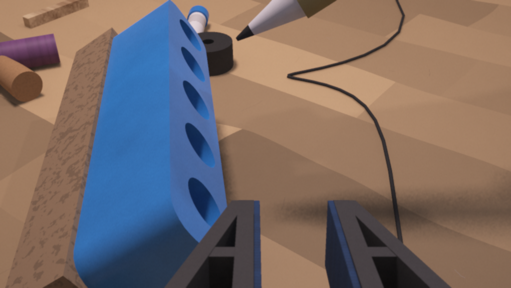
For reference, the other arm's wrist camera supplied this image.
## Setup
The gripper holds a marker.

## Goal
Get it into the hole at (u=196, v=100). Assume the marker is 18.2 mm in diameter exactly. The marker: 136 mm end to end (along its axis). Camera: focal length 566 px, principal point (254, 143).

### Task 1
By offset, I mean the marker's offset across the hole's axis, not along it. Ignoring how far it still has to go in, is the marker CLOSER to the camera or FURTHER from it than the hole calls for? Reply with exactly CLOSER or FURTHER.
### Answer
FURTHER
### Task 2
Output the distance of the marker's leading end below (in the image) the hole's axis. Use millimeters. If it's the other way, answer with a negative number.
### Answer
-12.8
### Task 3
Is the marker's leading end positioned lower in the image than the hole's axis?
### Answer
No
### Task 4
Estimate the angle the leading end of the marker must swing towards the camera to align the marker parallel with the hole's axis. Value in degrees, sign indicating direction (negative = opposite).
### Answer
0
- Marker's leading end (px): (236, 39)
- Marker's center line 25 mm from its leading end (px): (284, 8)
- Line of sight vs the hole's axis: 75°
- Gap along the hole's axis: 28.4 mm
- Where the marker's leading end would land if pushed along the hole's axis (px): (184, 73)
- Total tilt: 0°
